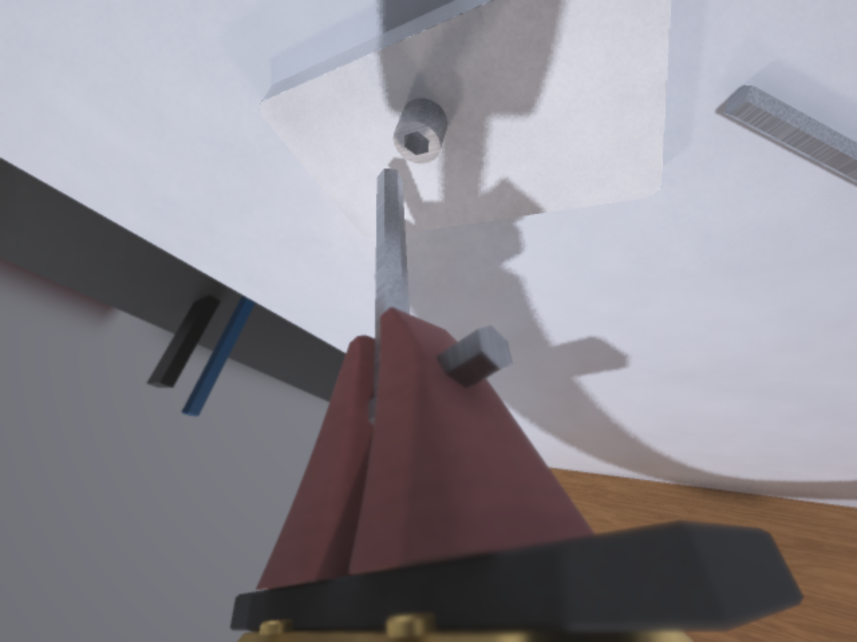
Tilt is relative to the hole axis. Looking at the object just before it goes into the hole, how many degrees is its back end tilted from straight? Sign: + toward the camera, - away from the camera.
+15°
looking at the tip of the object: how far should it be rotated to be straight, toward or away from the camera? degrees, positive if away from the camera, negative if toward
-15°
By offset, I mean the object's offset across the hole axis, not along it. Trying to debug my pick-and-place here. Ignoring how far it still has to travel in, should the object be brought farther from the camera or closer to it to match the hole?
Closer
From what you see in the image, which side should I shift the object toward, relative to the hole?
The right
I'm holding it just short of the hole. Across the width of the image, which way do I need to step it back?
To the right.
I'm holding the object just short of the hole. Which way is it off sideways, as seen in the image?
Left.
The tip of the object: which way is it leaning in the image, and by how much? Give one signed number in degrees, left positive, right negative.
13°
